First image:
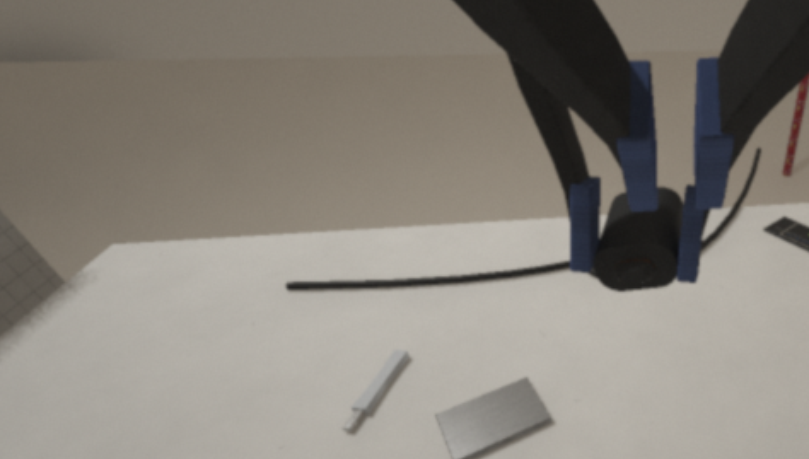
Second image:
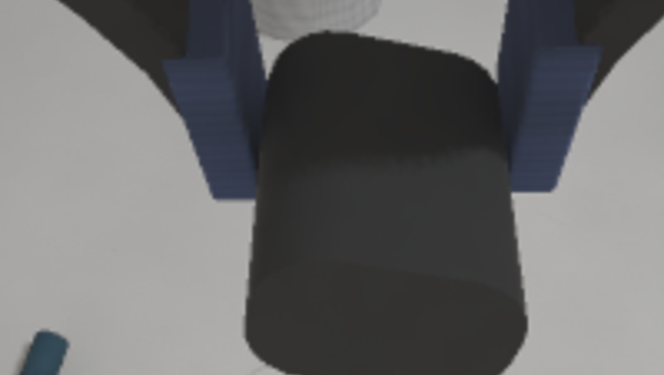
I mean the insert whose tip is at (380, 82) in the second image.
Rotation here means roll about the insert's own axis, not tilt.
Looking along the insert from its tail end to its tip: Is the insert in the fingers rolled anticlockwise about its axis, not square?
no

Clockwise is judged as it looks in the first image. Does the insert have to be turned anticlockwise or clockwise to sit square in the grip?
clockwise
